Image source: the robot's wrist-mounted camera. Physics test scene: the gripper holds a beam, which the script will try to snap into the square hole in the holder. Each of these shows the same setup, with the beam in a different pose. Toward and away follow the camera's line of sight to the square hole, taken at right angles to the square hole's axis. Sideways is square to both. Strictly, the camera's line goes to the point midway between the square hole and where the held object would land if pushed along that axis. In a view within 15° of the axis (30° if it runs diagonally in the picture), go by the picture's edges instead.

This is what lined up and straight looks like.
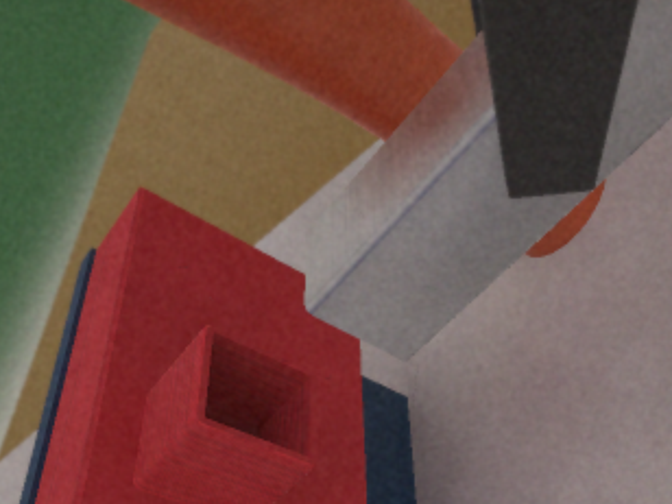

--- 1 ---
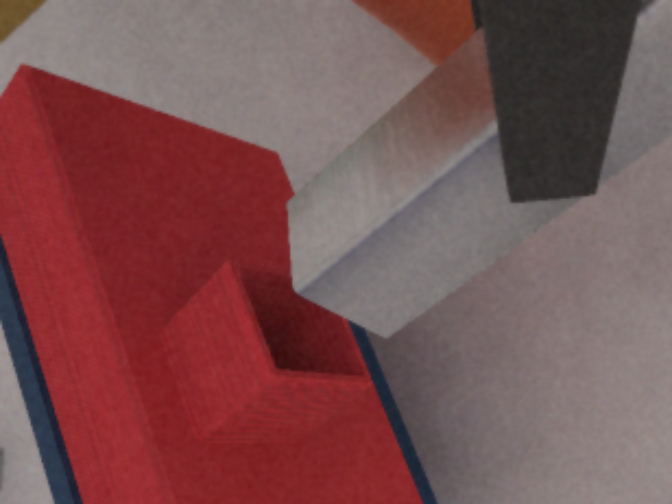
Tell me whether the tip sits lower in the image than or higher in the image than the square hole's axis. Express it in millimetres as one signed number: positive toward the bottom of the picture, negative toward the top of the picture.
-2
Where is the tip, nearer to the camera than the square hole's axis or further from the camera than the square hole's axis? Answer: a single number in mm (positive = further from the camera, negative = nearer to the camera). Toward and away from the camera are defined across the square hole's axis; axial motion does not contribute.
-4
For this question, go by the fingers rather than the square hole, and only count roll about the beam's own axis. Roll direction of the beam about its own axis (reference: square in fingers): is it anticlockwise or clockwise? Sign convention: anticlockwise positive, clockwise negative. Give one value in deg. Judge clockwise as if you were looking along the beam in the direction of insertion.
8
